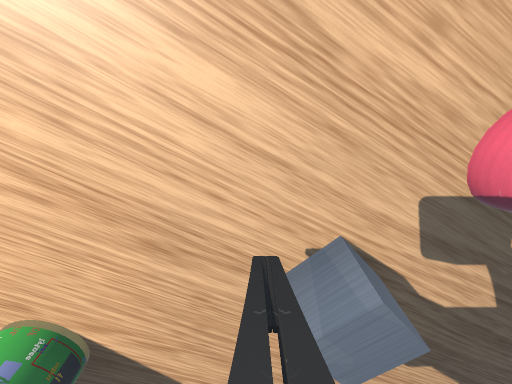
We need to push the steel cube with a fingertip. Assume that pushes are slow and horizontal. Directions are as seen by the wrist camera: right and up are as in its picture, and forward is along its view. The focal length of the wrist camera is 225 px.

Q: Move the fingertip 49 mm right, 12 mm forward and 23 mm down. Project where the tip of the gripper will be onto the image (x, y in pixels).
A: [360, 295]

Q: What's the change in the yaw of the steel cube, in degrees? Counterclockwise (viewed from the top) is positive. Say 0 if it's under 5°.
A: -20
